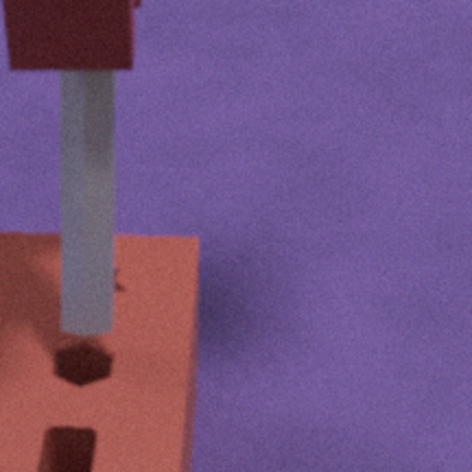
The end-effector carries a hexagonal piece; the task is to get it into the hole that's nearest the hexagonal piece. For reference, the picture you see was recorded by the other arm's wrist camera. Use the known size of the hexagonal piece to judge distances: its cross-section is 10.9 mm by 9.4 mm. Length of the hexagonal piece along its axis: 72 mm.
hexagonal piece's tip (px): (87, 327)
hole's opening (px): (83, 363)
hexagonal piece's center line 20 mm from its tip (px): (88, 223)
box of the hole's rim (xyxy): [53, 343, 112, 384]
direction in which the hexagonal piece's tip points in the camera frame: [0.00, 0.94, 0.35]
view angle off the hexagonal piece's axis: 73.1 degrees
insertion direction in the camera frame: [0.04, 0.73, 0.68]
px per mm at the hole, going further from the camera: 3.4
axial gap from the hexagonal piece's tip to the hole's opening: 7.1 mm
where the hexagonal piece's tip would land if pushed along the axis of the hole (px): (89, 356)
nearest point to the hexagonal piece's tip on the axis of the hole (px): (81, 335)
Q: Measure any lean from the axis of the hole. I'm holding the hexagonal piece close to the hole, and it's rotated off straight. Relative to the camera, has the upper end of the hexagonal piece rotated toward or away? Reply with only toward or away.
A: away
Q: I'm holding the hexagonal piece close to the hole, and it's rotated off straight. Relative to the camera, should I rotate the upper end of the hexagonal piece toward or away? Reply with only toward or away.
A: toward
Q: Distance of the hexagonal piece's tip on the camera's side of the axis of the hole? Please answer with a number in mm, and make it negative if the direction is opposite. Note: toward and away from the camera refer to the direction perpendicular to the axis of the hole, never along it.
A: -2.1
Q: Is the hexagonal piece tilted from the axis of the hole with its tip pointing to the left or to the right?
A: left
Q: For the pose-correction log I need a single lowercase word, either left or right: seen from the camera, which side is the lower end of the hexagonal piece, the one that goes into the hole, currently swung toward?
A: left
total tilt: 22.8 degrees
